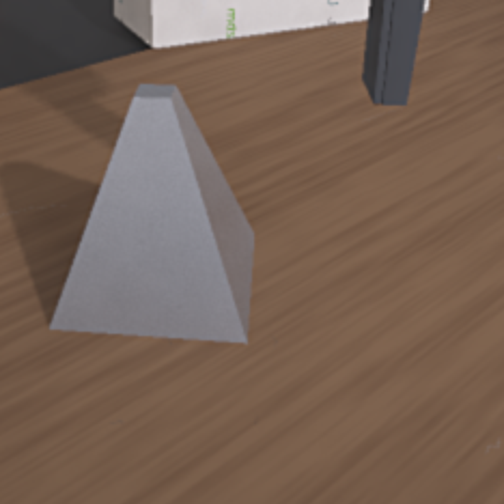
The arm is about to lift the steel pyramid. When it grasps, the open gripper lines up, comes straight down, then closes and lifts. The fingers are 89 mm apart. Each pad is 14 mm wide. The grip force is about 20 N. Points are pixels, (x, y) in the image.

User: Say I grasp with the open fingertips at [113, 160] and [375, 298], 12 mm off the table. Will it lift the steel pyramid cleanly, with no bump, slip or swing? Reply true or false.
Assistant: false
